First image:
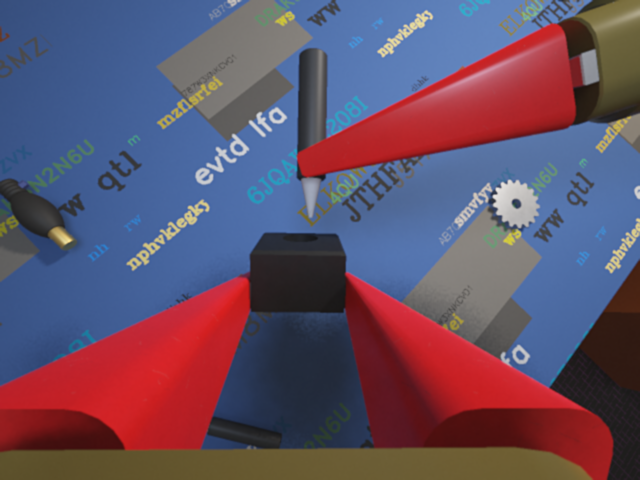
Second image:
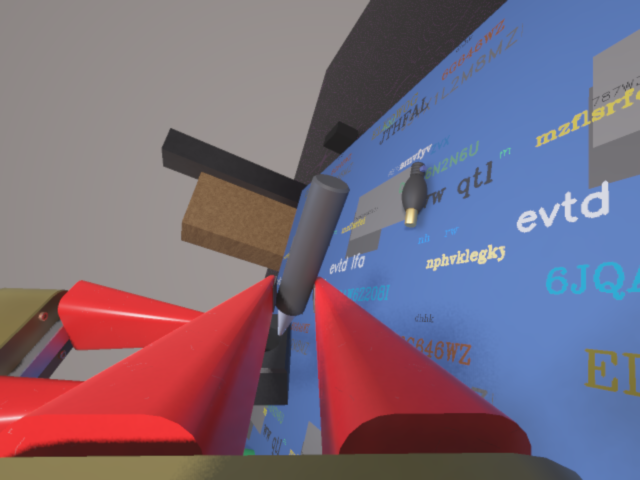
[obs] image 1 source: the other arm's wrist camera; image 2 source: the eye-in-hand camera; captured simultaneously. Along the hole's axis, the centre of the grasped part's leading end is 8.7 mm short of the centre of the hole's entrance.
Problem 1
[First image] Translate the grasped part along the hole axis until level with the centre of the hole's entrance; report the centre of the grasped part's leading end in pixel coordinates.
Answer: (310, 234)

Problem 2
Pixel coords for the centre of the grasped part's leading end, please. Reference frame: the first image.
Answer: (310, 217)

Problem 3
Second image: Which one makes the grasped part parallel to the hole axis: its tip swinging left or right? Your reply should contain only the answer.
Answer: right

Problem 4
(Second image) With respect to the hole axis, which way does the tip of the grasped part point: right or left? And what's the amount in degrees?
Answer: left, 15°

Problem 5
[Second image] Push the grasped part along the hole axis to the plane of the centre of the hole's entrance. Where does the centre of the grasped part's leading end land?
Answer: (280, 346)

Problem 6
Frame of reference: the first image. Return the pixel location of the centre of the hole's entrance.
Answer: (300, 237)

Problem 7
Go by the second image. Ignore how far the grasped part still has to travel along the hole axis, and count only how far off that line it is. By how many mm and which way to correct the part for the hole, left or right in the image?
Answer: 8.1 mm left

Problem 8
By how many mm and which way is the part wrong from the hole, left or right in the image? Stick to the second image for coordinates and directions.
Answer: 8.1 mm right

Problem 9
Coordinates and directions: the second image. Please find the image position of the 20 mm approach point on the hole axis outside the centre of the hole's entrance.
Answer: (262, 310)

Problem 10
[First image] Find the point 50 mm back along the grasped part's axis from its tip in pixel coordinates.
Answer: (312, 119)

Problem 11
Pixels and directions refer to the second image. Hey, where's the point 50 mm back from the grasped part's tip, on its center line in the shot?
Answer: (307, 252)

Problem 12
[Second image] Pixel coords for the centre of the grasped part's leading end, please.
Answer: (280, 333)

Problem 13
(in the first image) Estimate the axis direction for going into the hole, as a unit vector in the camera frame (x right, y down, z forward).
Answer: [-0.02, 0.97, 0.22]

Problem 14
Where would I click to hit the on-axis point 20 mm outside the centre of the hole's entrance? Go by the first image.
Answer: (300, 196)

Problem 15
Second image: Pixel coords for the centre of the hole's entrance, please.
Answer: (264, 338)

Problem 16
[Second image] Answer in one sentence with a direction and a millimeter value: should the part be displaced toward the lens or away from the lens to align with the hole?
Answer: It should be displaced 5.9 mm away from the lens.

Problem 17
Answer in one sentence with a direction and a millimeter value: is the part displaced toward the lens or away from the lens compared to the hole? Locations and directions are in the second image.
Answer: It is displaced 5.9 mm toward the lens.

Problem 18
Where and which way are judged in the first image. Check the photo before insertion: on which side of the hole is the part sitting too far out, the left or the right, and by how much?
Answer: The right, 4.9 mm
